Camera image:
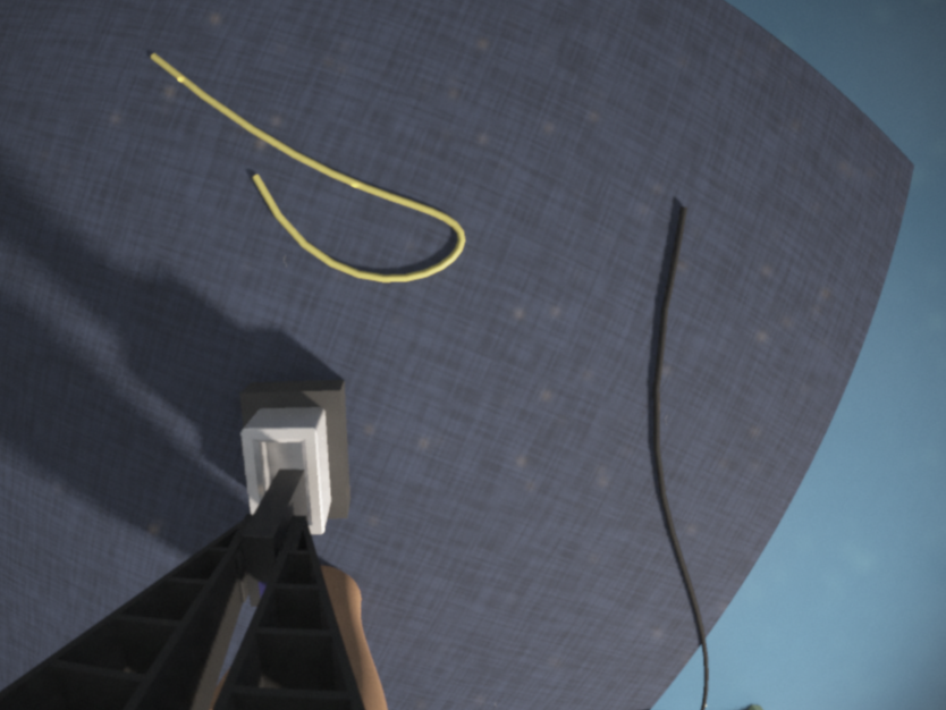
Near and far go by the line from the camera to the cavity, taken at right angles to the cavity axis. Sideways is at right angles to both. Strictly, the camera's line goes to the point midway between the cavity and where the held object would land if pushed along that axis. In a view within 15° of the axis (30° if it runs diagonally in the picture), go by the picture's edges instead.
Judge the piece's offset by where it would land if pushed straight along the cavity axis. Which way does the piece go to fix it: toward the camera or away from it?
Toward the camera, 2.5 mm.
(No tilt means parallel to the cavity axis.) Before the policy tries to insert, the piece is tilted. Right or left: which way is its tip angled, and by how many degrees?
Right, 2 degrees
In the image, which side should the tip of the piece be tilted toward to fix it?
Left
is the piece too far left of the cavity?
no
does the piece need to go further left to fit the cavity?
yes
